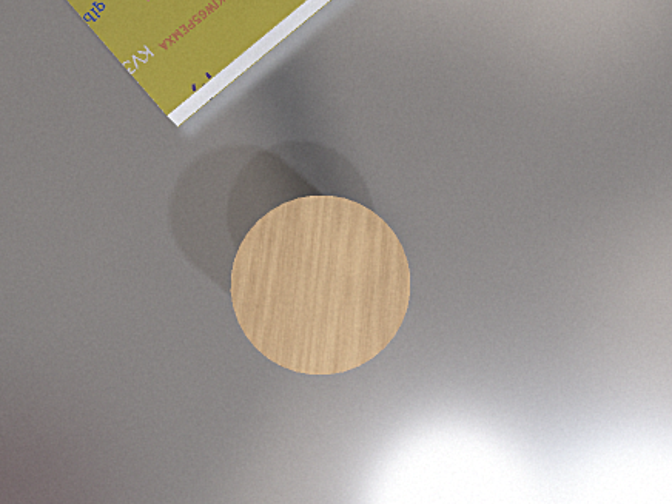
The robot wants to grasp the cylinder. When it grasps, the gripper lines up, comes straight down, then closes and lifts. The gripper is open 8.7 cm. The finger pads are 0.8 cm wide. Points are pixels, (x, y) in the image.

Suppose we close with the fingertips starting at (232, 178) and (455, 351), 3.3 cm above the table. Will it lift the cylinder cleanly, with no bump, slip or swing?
Yes
